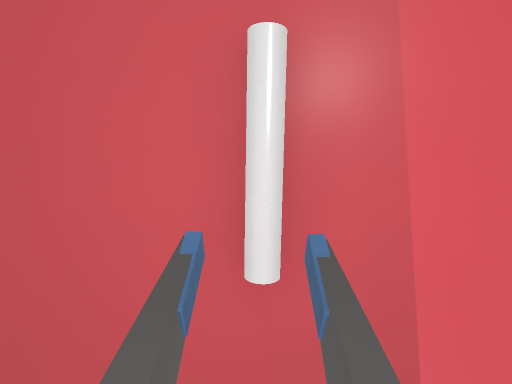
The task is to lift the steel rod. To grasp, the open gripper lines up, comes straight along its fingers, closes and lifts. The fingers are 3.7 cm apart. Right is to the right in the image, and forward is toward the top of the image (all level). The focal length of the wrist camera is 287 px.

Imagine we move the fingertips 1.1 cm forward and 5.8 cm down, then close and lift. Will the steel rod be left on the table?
No

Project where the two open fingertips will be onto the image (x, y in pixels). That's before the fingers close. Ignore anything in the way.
(223, 193) and (289, 195)

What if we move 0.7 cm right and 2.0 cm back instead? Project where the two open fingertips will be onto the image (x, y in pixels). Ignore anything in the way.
(223, 296) and (322, 298)

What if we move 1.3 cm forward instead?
(203, 209) and (306, 211)

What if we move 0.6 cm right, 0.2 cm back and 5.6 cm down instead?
(232, 216) and (298, 217)

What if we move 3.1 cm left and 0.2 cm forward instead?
(118, 239) and (220, 241)
